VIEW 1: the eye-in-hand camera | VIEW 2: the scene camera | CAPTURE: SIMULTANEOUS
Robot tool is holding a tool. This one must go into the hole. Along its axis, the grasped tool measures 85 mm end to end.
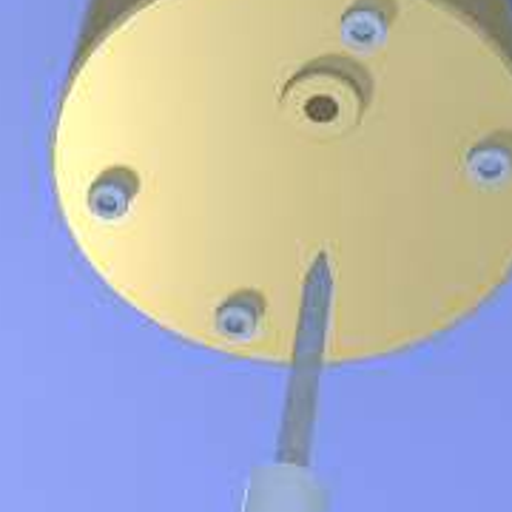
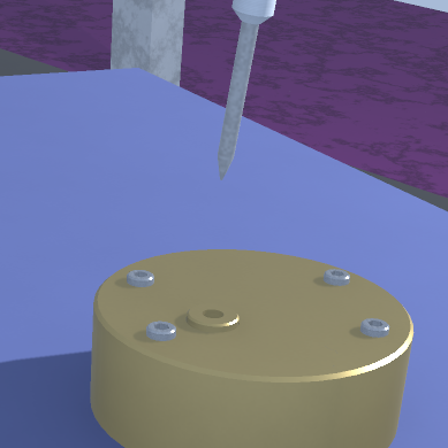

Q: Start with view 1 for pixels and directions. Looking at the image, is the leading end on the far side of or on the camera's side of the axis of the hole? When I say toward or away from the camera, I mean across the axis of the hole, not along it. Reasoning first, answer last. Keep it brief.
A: View 1: leading end at (322, 252), hole at (321, 108)
View 2: leading end at (221, 179), hole at (213, 313)
Let g be the gap along the axis, d the offset away from view 1's camera, and s the offset to the right in view 1
s ≈ 0.1 mm
In view 1 it looks 15.4 mm out along the axis: 0.59 g + 0.81 d = 15.4
In view 2 it looks 25.2 mm out along the axis: 0.92 g + 0.36 d + 0.17 s = 25.2
Solving: g = 27.9 mm, d = -1.3 mm
Final answer: Camera's side

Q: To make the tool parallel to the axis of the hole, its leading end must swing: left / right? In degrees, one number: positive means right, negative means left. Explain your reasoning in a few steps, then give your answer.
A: Leading end at (322, 252)
30 mm back along its center line: (288, 477)
If it were straight, that would be at (323, 480)
The difference has a component of 34.7 px left
At about 10.99 px/mm, that's 34.7 / 10.99 = 3.2 mm
Its rear end leans asin(3.2 / 30) = 6° that way, so its leading end points right
Final answer: -6

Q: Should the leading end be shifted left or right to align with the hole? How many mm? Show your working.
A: Leading end at (322, 252), hole at (321, 108)
Gap along the axis ≈ 28.0 mm
Pushed straight in, it lands at (322, 100)
Its miss has a component of 0.6 px right
Scale that way ≈ 7.81 px/mm
Offset = 0.6 / 7.81 = 0.1 mm
Final answer: Left, 0.1 mm
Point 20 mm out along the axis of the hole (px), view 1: (321, 212)
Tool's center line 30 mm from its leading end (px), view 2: (251, 19)
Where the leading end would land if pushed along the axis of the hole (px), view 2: (209, 315)

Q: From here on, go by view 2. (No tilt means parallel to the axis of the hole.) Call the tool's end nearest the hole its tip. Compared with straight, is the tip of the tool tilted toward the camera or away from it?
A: The tip is tilted 3° away from the camera.
